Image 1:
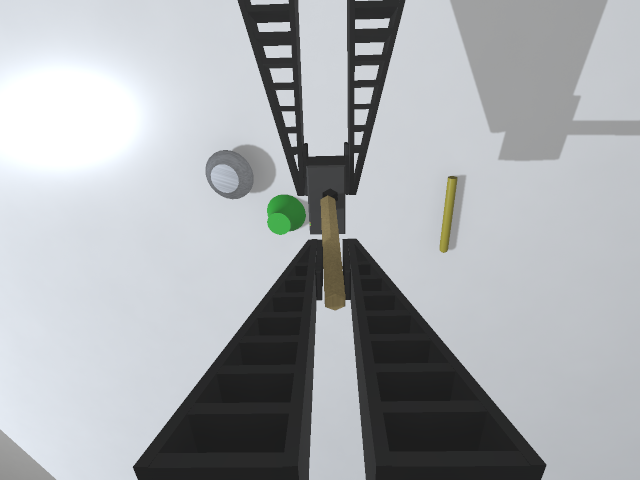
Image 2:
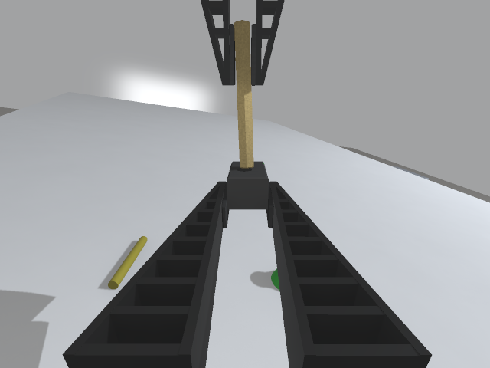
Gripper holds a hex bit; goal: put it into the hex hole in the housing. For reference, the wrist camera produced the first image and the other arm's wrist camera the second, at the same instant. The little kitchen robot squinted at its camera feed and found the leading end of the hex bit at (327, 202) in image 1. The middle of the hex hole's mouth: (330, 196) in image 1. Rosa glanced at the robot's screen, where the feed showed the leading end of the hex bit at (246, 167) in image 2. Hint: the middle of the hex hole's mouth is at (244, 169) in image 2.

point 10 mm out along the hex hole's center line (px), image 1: (330, 204)
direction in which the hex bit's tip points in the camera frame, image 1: [-0.03, -0.59, 0.81]
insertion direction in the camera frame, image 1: [0.01, -0.50, 0.86]
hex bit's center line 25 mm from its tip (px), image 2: (245, 119)
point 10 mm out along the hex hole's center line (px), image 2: (244, 150)
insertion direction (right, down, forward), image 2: [0.00, 0.96, 0.28]
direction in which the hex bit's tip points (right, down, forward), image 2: [0.03, 0.98, 0.17]
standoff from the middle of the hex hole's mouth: 0.5 mm
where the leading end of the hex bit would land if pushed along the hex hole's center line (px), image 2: (246, 168)
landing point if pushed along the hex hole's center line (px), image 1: (327, 201)
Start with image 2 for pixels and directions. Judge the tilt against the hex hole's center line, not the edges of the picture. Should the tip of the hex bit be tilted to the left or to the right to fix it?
The tip should be tilted to the left.
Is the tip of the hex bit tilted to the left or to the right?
The tip is tilted to the right.
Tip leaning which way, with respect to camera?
Toward the camera.
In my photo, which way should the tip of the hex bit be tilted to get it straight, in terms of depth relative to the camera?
Away from the camera
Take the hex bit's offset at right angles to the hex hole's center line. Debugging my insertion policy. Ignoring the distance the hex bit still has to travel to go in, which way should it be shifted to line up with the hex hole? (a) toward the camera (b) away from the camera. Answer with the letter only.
a
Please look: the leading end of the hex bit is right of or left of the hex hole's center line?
right
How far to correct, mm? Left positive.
1.3 mm
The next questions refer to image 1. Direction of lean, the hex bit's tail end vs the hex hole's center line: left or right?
right
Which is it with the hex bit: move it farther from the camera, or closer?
Move it closer to the camera, 2.9 mm.
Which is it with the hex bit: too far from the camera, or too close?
Too far from the camera, 2.9 mm.
